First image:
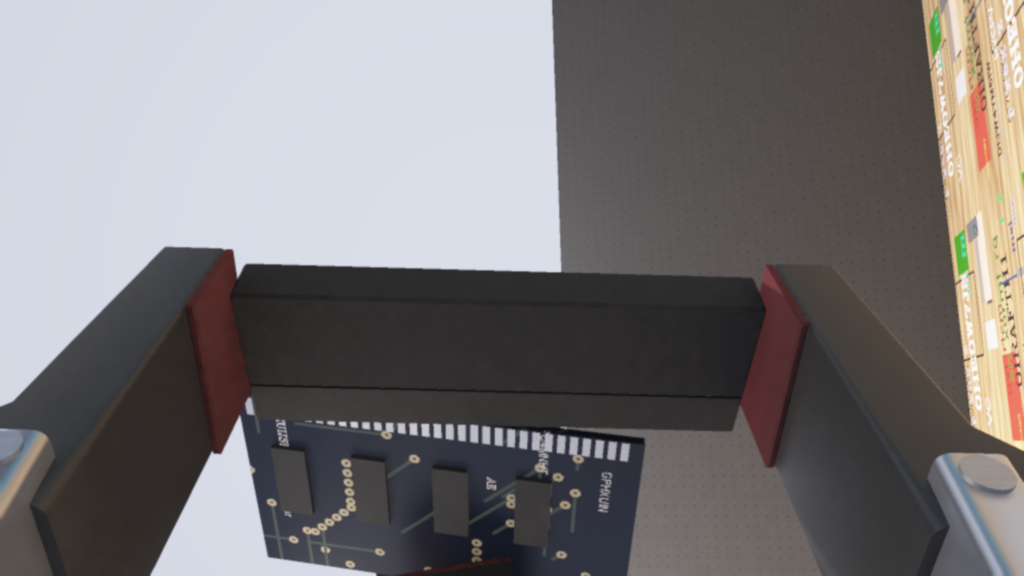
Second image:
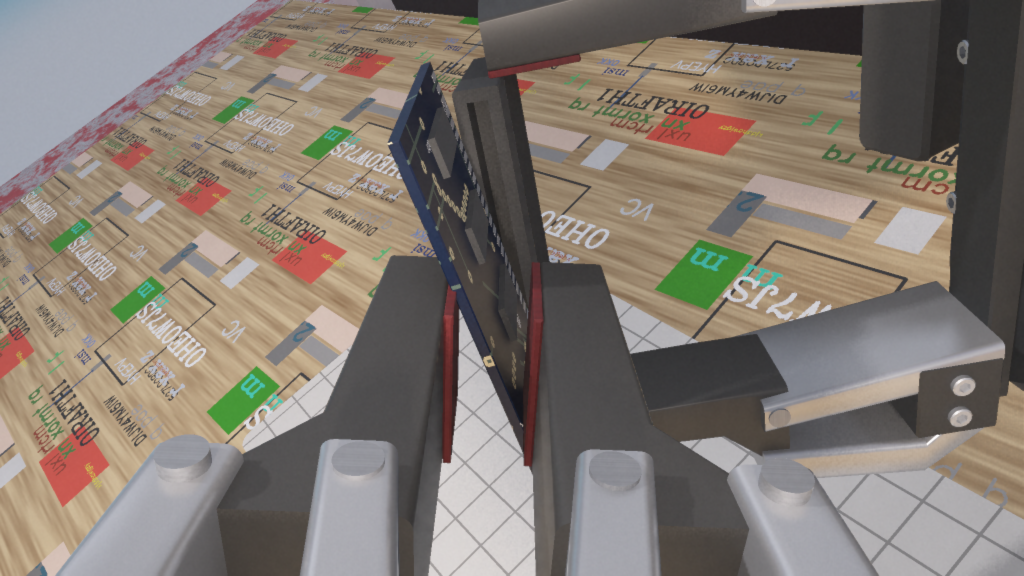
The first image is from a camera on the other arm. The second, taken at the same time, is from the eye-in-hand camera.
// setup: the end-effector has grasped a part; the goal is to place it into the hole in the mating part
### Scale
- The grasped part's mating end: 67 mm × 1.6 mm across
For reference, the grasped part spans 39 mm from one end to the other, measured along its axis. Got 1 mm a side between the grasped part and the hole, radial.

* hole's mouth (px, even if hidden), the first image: (496, 407)
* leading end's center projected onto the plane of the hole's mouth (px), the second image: (499, 235)
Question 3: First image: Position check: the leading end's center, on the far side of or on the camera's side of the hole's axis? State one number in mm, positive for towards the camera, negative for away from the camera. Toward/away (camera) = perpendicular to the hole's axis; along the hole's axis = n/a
-1.4
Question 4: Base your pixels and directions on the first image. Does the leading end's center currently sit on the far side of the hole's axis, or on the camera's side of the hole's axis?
far side
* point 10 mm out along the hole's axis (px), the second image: (507, 309)
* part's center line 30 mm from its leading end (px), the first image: (439, 544)
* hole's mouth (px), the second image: (513, 282)
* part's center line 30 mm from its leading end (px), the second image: (493, 331)
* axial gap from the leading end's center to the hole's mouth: 3.1 mm
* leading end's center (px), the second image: (497, 243)
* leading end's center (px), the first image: (435, 415)
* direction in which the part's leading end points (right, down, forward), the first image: [0.02, -0.86, -0.52]
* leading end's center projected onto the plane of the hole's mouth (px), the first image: (434, 401)
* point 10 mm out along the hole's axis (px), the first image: (495, 450)
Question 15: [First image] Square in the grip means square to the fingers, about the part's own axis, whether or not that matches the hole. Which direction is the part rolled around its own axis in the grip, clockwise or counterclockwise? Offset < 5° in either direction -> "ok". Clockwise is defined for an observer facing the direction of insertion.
counterclockwise
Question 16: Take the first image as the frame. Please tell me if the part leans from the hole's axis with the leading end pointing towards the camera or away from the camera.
away
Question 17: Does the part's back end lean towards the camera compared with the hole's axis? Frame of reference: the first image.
yes
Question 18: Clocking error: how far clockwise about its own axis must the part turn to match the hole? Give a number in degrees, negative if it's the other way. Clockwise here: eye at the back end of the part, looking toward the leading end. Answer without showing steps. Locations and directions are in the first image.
9
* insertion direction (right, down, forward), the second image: [0.10, -0.48, 0.87]
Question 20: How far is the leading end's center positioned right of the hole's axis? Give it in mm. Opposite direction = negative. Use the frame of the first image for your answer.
-9.7
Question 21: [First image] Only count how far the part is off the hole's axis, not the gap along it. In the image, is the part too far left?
Yes
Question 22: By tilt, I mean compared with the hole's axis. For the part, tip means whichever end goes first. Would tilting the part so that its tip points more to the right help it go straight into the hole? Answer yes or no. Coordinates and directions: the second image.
yes
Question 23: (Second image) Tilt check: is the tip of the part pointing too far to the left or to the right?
left
